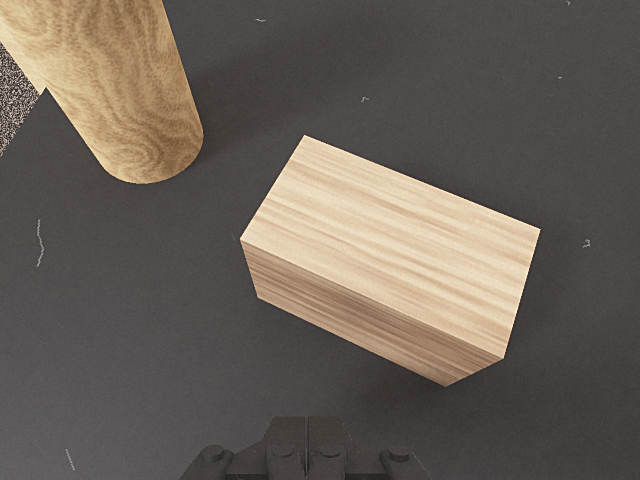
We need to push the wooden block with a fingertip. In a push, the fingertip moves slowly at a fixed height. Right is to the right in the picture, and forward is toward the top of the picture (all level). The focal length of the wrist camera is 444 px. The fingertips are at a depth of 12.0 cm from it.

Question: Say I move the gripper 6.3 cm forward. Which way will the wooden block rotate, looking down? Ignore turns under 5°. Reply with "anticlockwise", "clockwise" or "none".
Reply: clockwise

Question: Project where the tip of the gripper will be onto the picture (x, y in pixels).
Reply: (309, 227)
